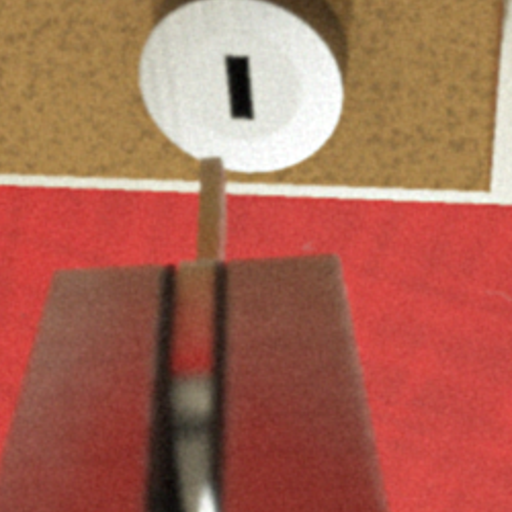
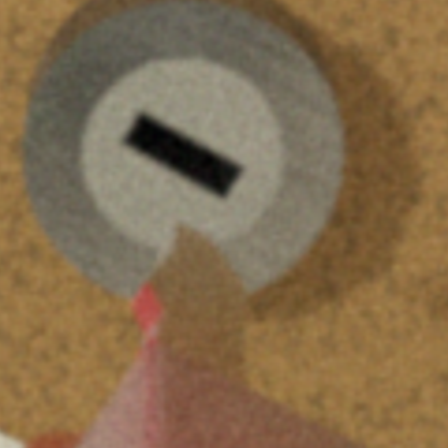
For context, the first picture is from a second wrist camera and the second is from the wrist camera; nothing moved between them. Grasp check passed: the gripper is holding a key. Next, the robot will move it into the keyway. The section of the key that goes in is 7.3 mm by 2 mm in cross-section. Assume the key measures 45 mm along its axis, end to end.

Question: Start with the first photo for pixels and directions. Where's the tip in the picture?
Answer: (215, 171)
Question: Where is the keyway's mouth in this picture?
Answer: (239, 87)
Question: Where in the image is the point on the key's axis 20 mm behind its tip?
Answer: (210, 295)
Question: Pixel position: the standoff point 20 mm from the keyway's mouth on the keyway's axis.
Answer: (205, 205)
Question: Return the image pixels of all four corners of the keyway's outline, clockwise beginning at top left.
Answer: (223, 54), (249, 54), (255, 120), (230, 119)
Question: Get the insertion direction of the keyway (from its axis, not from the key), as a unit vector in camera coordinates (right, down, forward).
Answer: [0.14, -0.70, 0.70]
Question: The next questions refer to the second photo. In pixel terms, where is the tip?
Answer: (185, 241)
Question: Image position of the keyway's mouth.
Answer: (182, 155)
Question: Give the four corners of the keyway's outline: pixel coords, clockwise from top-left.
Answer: (140, 109), (245, 167), (224, 200), (120, 142)
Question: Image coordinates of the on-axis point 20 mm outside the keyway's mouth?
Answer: (186, 277)
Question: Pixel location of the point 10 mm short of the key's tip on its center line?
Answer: (182, 337)
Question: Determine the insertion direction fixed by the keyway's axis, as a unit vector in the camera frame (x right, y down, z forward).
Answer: [-0.03, -0.16, 0.99]
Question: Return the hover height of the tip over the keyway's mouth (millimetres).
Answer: 15
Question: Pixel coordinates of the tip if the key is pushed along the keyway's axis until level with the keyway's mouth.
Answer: (183, 154)
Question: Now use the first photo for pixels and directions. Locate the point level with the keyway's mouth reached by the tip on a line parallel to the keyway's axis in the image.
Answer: (239, 87)
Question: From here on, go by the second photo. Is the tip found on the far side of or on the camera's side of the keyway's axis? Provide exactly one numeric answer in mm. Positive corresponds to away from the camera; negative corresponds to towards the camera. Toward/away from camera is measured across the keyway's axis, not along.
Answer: 0
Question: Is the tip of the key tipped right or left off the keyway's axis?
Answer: Right
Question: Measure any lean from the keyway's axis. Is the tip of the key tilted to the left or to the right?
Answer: The tip is tilted to the right.
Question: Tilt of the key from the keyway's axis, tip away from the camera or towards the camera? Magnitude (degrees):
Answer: 10.0° towards
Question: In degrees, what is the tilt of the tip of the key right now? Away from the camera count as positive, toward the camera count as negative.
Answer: -10.0°
